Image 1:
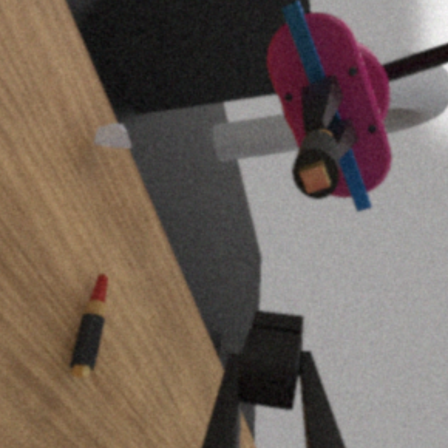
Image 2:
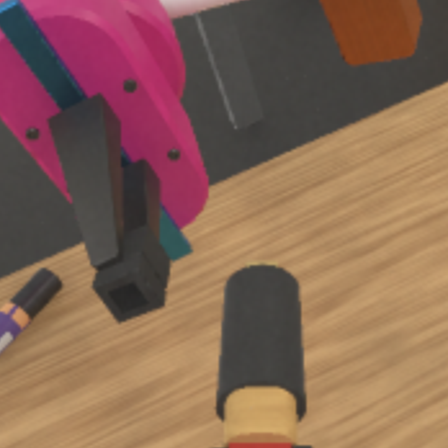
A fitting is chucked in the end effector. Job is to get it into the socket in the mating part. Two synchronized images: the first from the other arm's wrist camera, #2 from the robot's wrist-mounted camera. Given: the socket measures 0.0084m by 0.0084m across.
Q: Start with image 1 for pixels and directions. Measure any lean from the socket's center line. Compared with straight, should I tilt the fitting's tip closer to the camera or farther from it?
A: Farther from the camera.
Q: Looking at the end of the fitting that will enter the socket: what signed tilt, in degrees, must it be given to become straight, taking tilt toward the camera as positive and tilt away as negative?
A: -3°
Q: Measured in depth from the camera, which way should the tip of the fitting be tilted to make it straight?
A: Away from the camera
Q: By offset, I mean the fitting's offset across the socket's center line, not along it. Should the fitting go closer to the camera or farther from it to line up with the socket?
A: Farther
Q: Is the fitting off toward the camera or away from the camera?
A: toward the camera
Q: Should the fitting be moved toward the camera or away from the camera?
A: away from the camera
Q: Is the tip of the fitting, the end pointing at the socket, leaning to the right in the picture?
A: Yes
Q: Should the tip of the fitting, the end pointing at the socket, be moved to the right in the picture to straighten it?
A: No
